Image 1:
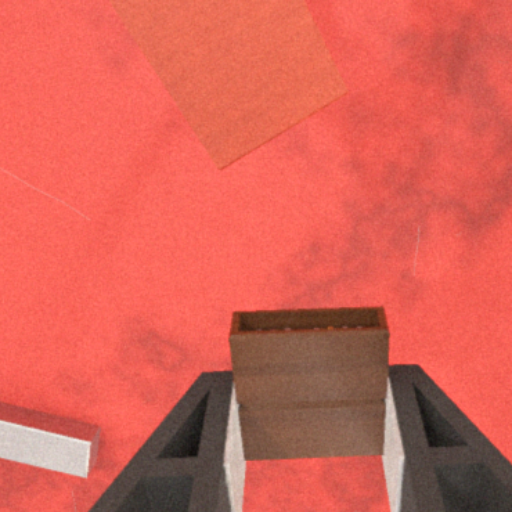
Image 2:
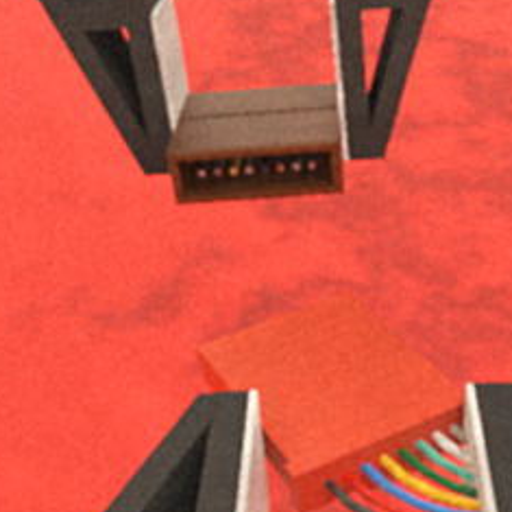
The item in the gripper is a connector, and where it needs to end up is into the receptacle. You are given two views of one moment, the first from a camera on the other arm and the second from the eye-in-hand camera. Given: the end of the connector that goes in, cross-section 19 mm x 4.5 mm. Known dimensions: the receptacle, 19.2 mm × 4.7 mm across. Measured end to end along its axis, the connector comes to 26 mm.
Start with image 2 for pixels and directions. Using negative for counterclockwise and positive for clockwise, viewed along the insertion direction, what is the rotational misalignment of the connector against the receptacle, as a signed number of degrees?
-2°

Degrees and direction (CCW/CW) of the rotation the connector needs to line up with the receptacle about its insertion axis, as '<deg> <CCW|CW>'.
2 CW

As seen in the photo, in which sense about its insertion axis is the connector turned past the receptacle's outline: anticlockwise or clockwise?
anticlockwise

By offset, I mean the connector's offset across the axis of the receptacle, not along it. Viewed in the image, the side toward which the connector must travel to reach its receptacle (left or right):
Left

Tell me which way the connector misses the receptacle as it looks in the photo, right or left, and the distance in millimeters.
Right, 4.8 millimeters

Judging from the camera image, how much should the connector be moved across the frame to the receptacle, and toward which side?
4.8 mm toward the left

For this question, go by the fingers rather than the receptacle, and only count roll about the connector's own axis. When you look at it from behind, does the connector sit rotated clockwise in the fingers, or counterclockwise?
counterclockwise

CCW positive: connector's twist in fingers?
+4°

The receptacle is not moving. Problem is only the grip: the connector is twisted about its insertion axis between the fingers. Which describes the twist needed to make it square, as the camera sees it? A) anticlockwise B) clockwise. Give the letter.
B

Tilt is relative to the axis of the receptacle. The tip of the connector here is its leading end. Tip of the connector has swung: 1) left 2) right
1

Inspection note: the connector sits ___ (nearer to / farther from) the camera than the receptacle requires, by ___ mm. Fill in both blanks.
Farther from, 9.2 mm

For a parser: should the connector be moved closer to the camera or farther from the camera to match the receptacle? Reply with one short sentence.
It should be moved closer to the camera.

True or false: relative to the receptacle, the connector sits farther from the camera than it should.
True
